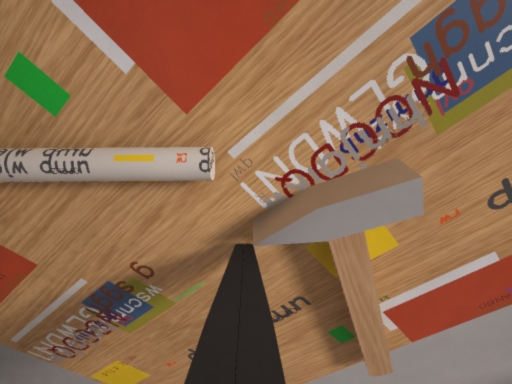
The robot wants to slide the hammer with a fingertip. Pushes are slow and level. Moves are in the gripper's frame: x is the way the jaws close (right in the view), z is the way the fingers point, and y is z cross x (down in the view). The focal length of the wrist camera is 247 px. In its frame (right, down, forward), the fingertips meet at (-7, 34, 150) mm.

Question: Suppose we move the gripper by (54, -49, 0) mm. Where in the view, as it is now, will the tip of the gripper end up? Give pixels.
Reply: (347, 175)

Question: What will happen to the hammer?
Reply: It slides, and turns clockwise by about 45° (seen from above).

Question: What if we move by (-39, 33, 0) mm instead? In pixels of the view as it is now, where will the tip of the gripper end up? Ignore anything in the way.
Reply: (187, 285)

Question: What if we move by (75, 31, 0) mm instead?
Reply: (356, 281)
